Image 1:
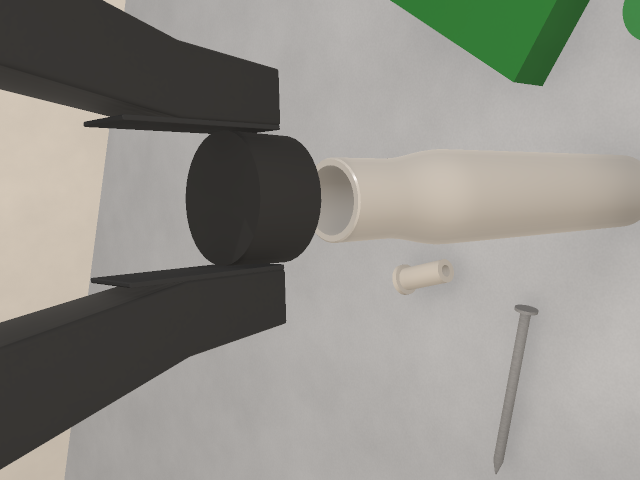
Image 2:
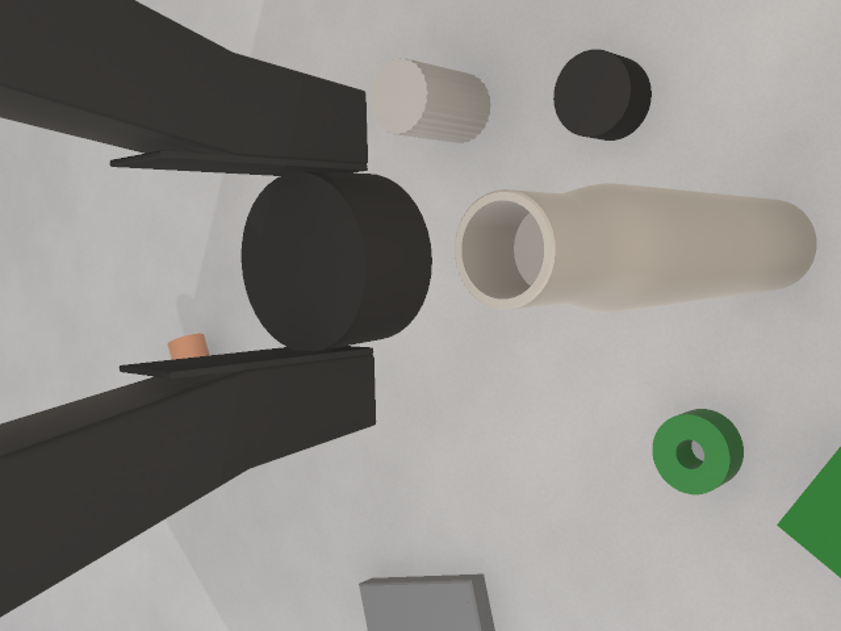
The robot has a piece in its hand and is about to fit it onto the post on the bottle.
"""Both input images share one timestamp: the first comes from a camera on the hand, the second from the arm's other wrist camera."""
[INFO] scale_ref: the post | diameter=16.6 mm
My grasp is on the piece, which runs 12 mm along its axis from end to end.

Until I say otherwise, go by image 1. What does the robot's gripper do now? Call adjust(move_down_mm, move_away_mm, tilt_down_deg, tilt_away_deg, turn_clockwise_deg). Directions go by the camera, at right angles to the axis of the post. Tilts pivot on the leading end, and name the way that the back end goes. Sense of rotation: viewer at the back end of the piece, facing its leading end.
adjust(0.5, 8.3, 2, 1, 0)
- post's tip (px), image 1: (330, 200)
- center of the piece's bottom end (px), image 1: (281, 199)
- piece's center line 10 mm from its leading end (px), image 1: (231, 198)
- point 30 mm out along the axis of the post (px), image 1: (193, 205)
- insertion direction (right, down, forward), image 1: [0.76, -0.06, 0.64]
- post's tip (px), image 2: (501, 249)
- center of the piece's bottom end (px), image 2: (369, 257)
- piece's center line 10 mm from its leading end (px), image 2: (312, 262)
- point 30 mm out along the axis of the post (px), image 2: (353, 252)
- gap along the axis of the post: 0.0180 m
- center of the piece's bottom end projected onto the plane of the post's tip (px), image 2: (452, 255)
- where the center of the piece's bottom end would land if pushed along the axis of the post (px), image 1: (359, 196)
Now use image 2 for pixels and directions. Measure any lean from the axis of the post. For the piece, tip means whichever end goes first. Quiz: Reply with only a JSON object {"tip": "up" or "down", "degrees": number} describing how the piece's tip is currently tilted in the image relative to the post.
{"tip": "up", "degrees": 2}
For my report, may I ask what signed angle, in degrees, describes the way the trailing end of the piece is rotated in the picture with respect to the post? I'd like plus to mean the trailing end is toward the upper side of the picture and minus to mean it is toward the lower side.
-2°
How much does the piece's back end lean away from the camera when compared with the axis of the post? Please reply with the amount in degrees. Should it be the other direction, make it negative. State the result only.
1
